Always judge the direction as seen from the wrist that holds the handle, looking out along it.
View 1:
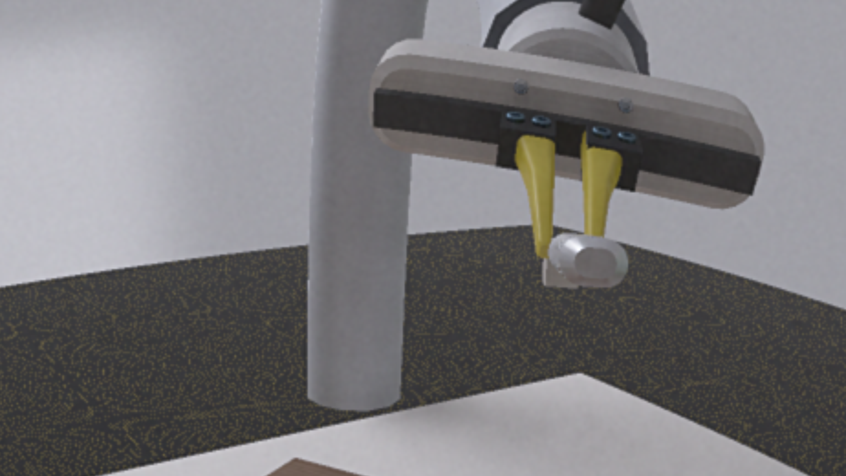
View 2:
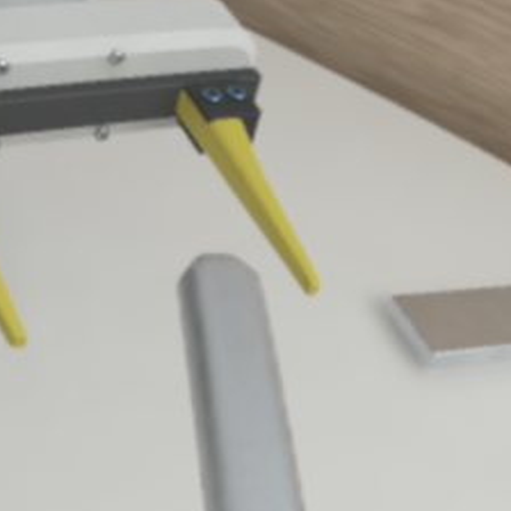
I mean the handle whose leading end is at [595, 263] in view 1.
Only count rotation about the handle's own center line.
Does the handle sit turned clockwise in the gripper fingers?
yes
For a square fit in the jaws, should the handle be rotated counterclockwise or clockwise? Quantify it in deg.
6 deg counterclockwise
